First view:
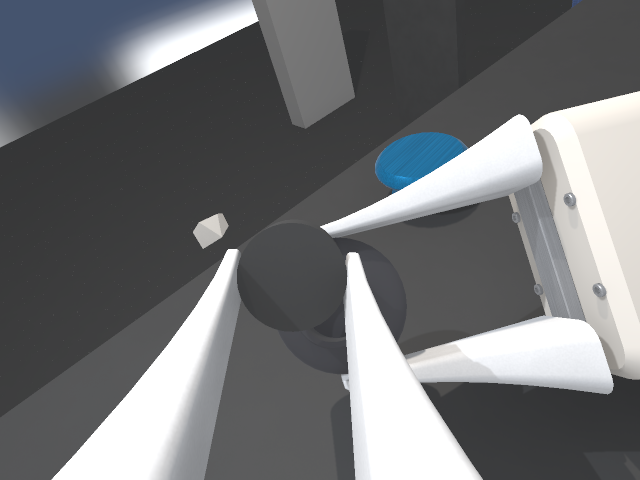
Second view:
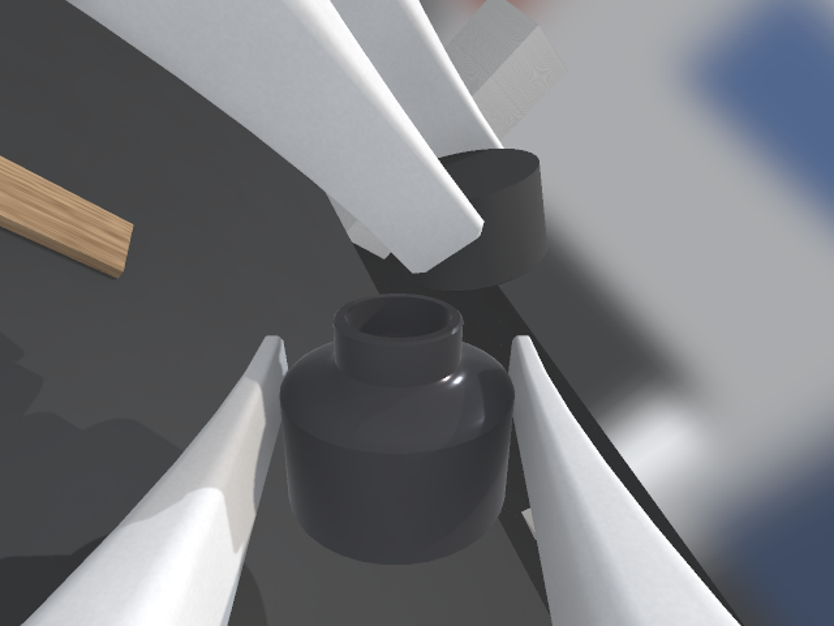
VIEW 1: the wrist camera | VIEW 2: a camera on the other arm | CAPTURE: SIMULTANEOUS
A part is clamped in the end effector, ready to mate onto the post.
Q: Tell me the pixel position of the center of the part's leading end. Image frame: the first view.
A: (294, 267)
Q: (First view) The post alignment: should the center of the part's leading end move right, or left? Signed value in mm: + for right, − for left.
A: 10.8
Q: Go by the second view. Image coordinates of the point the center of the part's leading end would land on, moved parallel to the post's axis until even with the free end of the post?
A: (471, 305)
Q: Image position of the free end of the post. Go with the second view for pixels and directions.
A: (398, 315)
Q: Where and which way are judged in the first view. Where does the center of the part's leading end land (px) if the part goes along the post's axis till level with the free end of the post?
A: (302, 267)
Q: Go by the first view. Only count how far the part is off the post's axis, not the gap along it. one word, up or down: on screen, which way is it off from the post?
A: up
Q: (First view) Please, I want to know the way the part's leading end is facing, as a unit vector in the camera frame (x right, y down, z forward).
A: [-0.02, -0.10, 0.99]
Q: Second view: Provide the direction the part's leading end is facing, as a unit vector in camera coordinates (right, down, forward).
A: [0.21, 0.84, 0.50]
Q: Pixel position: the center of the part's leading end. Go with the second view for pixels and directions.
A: (474, 255)
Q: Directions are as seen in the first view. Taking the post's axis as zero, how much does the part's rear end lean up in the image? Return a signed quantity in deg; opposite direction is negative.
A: -10
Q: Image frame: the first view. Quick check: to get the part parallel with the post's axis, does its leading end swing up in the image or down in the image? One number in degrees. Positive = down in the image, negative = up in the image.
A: 10
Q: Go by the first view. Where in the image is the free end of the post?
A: (331, 308)
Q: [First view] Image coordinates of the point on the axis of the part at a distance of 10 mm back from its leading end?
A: (293, 272)
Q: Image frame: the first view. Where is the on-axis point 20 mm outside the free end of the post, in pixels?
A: (322, 314)
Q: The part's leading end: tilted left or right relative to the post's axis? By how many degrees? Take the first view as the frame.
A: 11 deg left
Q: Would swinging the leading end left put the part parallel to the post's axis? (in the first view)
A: No
